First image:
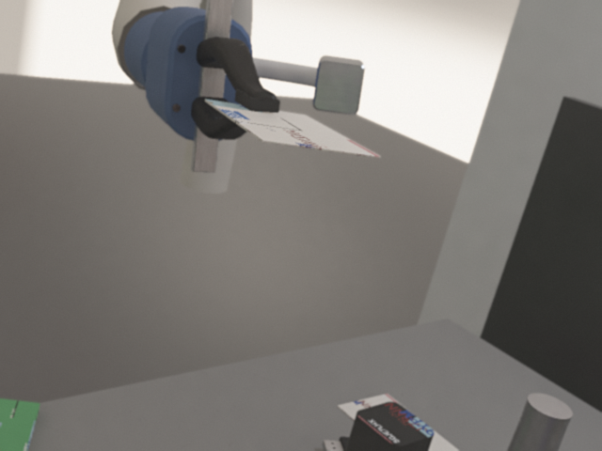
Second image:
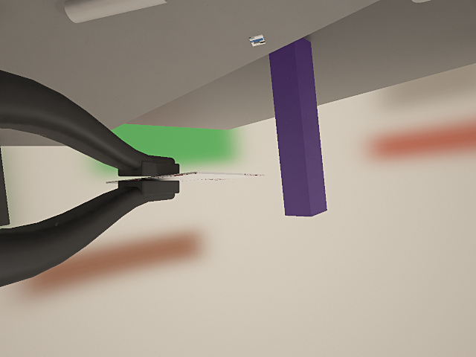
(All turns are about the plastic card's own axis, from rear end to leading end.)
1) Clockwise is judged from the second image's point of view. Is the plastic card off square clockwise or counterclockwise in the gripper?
Counterclockwise
